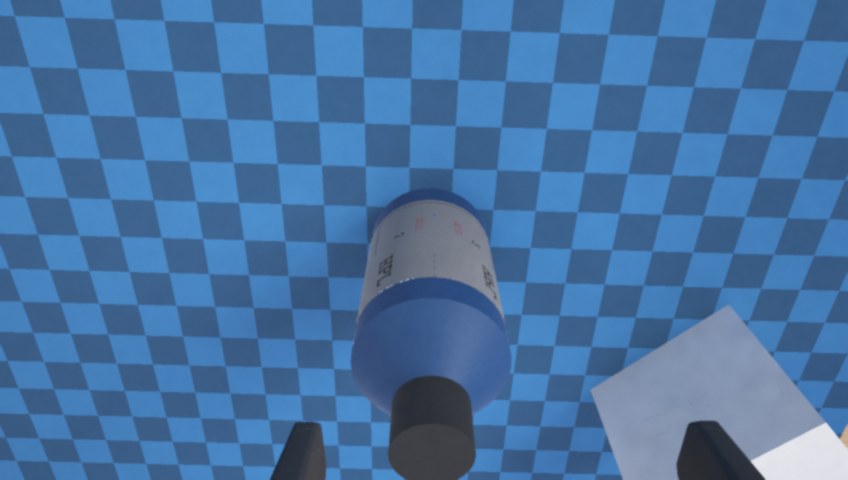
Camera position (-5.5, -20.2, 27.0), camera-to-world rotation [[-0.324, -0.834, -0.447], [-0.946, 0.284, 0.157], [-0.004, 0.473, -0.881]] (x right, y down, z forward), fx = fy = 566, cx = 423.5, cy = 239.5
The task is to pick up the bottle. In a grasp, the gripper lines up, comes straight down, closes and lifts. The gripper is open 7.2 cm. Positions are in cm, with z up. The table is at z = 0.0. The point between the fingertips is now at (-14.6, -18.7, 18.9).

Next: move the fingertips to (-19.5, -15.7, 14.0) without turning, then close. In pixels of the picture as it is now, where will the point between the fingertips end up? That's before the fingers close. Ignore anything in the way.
(432, 447)

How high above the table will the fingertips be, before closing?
14.0 cm

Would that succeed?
Yes.

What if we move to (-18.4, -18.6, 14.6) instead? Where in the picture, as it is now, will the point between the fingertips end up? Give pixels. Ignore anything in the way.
(513, 416)

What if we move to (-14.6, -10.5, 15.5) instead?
(201, 413)
